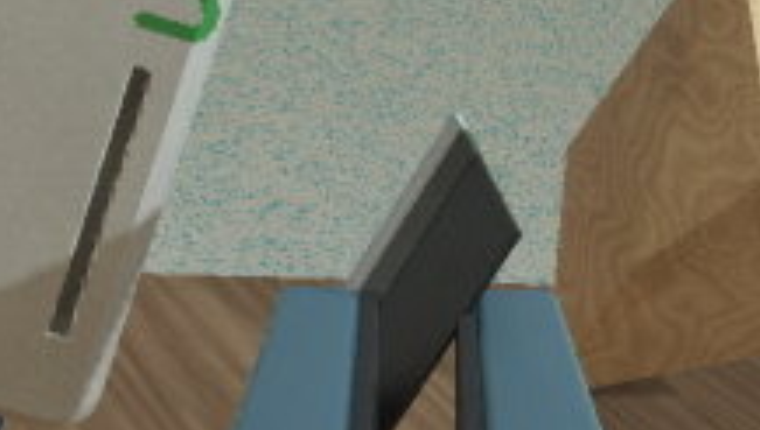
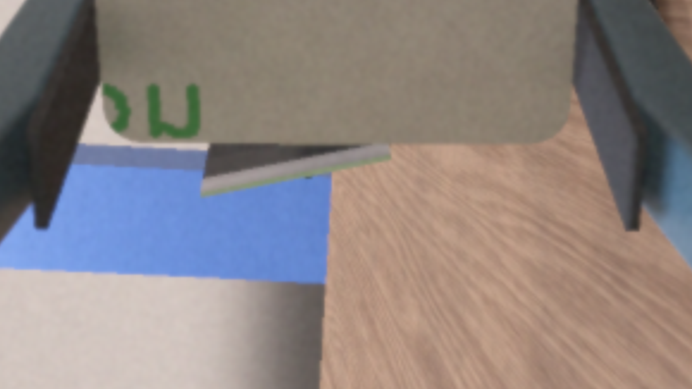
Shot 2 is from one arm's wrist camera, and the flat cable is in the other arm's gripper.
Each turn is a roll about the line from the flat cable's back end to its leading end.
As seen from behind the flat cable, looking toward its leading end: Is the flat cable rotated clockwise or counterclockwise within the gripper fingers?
clockwise
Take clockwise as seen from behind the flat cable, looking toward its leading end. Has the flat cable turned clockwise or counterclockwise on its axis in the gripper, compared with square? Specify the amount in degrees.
clockwise, 31°
